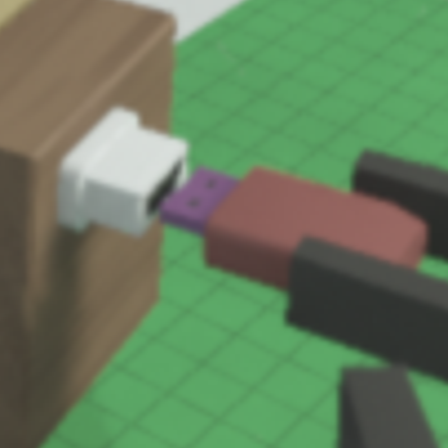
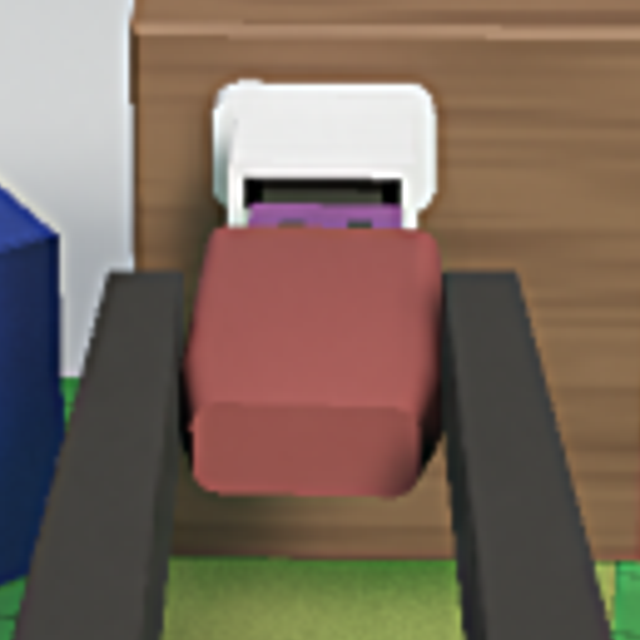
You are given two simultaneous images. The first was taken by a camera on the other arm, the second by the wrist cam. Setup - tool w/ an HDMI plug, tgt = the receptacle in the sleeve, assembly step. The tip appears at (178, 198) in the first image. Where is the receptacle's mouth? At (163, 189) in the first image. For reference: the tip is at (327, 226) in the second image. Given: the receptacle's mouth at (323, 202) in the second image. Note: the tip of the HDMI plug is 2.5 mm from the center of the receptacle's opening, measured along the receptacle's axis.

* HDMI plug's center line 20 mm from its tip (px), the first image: (294, 234)
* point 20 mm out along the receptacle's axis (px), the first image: (280, 226)
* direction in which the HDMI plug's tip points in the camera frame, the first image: [-0.86, -0.20, 0.46]
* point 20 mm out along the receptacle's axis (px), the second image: (321, 312)
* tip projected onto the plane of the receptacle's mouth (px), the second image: (328, 213)
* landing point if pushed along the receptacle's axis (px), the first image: (164, 193)
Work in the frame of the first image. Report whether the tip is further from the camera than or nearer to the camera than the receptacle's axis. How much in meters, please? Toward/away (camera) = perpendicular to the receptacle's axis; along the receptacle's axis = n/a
further, 0.0011 m
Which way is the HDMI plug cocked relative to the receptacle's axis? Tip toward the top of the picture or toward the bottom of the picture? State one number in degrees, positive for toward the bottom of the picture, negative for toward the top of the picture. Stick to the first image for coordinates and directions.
0
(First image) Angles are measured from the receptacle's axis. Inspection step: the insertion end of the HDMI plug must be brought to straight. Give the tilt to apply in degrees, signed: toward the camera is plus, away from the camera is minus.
3°
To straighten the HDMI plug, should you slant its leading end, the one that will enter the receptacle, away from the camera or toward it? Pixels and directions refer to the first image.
toward
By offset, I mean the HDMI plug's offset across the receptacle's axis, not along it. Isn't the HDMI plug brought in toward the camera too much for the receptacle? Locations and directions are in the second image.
No
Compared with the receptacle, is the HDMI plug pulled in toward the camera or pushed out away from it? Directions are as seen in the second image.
Pushed out
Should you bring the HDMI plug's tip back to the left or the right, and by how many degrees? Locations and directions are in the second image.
The left, 2°
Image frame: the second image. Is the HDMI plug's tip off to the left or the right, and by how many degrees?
The right, 2°
